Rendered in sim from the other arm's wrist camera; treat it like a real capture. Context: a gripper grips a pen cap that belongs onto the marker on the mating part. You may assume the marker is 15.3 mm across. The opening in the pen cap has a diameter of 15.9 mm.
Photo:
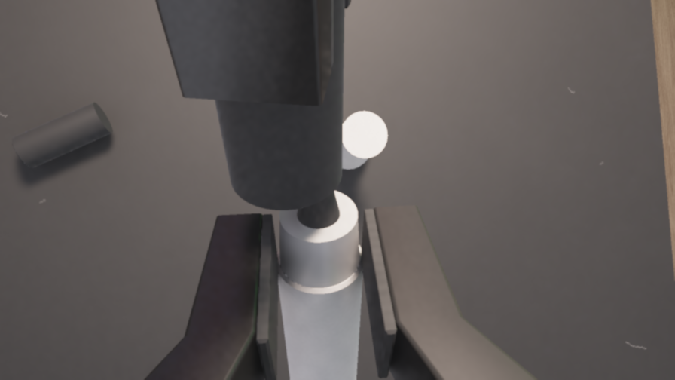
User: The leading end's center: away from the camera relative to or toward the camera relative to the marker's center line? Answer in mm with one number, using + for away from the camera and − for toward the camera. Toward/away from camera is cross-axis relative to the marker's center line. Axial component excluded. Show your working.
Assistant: Leading end at [286, 173], marker at [317, 181]
Gap along the axis ≈ 0.6 mm
Pushed straight on, it lands at [287, 176]
Its miss has a component of 6.3 px away from the camera
Scale that way ≈ 3.76 px/mm
Offset = 6.3 / 3.76 = 1.7 mm
So: 1.7
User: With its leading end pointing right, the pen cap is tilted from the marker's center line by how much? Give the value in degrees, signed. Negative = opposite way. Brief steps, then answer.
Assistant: Leading end at [286, 173]
10 mm back along its center line: [282, 122]
If it were straight, that would be at [282, 121]
The difference has a component of 0.1 px left
At about 6.61 px/mm, that's 0.1 / 6.61 = 0.0 mm
Its tail end leans asin(0.0 / 10) = 0° that way
So: 0
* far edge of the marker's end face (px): [316, 172]
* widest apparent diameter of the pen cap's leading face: 111 px
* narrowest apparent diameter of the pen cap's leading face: 69 px
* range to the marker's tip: 7.6 cm
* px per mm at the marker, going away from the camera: 3.8
